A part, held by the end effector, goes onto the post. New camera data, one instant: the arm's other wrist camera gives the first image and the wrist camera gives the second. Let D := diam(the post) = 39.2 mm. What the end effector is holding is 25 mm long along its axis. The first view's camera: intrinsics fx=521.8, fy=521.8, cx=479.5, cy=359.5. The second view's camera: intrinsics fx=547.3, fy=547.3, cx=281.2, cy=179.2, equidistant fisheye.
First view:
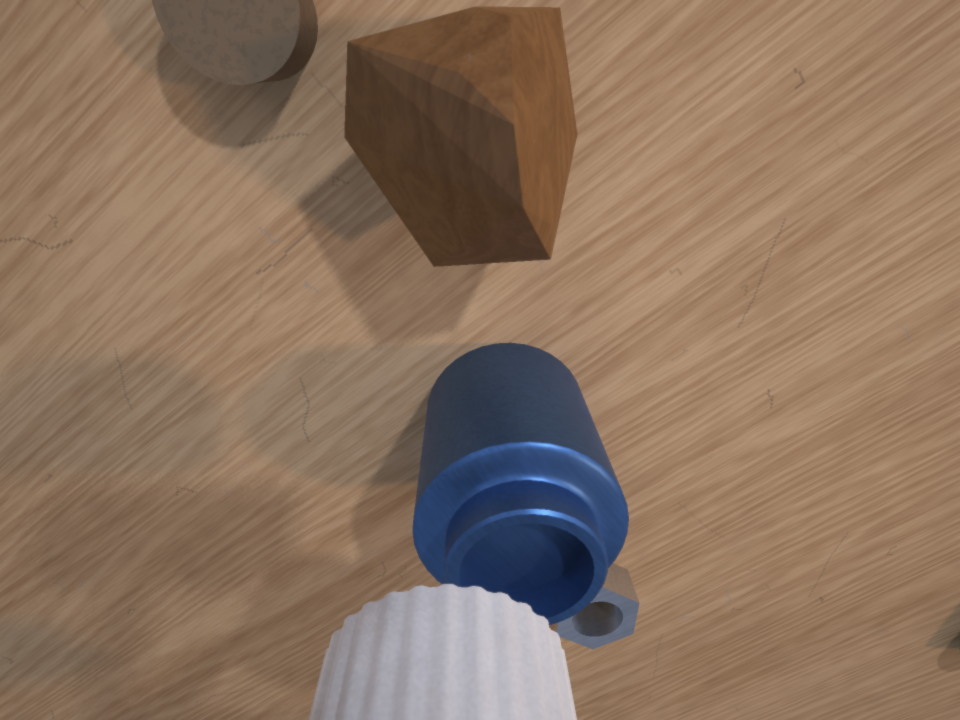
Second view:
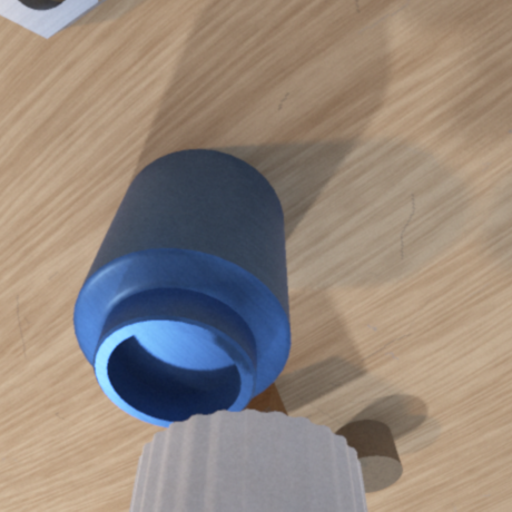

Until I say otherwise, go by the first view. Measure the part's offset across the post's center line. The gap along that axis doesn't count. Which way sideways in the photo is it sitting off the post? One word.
left

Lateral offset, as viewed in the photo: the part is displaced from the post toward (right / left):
Left

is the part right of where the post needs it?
no

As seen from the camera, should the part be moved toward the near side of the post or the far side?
far
